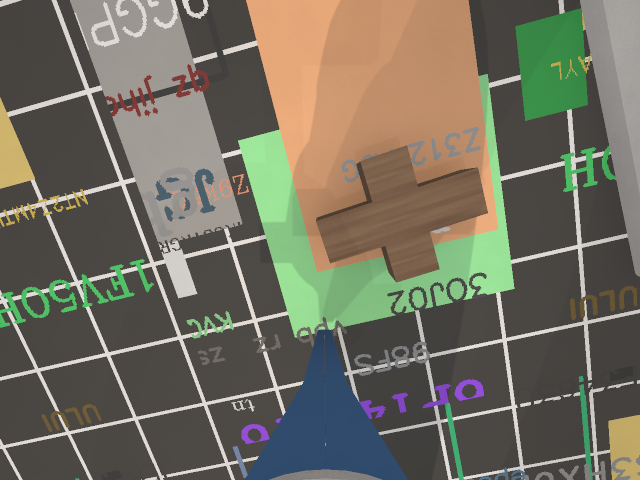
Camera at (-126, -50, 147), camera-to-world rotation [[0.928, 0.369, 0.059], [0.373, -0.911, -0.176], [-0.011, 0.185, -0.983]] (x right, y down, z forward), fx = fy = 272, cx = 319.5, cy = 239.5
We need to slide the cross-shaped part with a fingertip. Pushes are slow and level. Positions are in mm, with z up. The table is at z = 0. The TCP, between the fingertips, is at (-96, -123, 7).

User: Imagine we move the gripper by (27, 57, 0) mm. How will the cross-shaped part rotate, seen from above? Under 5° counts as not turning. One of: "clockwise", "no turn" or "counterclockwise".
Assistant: counterclockwise

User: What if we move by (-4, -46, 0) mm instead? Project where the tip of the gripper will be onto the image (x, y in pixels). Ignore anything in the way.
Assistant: (289, 396)

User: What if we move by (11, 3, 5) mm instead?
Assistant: (346, 340)

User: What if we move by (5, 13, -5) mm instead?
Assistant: (342, 311)

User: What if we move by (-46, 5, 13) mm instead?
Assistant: (242, 306)
